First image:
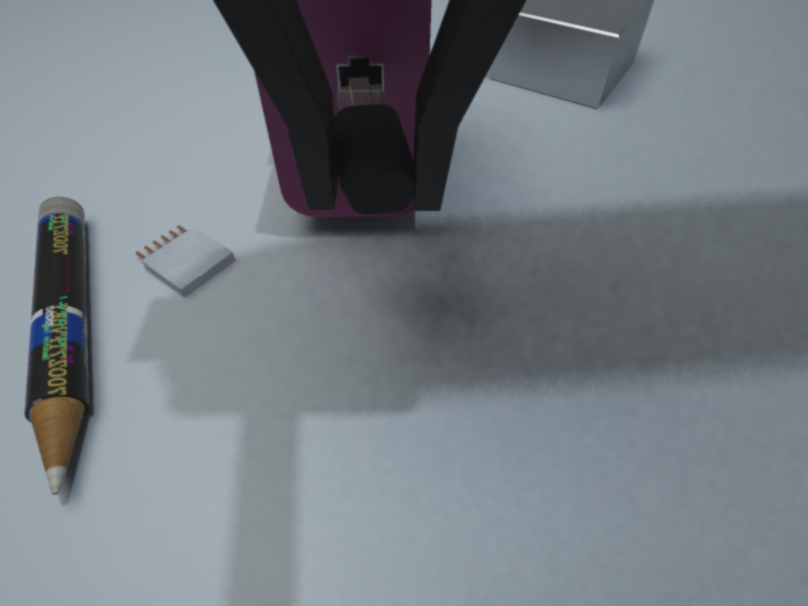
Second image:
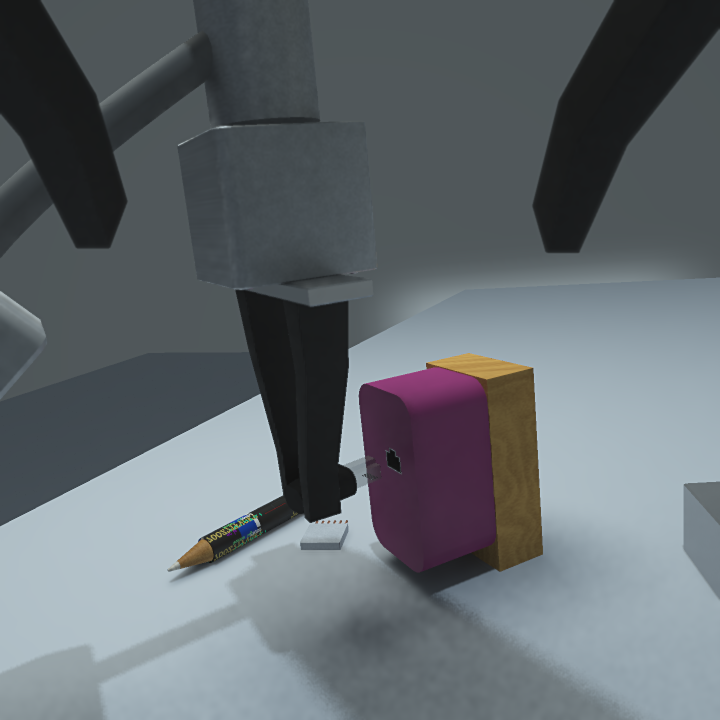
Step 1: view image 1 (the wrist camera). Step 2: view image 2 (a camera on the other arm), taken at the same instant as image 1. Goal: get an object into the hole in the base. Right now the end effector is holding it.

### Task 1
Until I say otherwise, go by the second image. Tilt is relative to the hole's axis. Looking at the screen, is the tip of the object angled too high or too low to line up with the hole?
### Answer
Too high
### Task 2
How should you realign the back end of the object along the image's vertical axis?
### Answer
Tilt it up
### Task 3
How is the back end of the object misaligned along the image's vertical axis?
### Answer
Tilted down
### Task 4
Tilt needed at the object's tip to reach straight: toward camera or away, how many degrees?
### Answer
Toward, 8°
